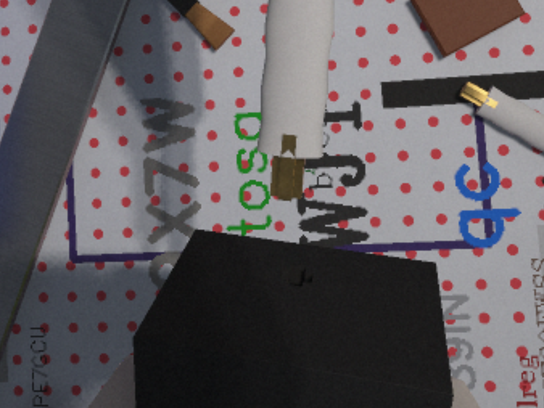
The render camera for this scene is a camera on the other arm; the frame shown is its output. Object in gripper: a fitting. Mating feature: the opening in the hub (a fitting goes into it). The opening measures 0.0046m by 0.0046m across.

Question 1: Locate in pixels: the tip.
(286, 195)
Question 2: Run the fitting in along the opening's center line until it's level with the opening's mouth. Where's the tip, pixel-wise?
(282, 278)
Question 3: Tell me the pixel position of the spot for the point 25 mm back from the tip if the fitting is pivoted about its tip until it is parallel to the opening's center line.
(294, 11)
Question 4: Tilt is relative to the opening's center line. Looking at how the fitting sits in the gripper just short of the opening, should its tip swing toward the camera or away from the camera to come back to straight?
Its tip should swing 7° away from the camera.
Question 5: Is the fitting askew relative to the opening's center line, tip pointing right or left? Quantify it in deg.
Left, 2°
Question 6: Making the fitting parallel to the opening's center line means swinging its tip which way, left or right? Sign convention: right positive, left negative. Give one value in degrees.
+2
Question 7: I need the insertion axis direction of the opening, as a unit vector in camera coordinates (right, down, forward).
[-0.03, 0.95, 0.30]
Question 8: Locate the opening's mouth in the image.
(296, 275)
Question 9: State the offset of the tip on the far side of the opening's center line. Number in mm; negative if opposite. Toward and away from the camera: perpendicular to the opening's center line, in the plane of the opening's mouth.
-0.9
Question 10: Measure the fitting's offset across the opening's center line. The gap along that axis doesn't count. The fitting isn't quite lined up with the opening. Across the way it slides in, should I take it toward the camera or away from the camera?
away
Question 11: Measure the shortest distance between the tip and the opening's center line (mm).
2.2 mm
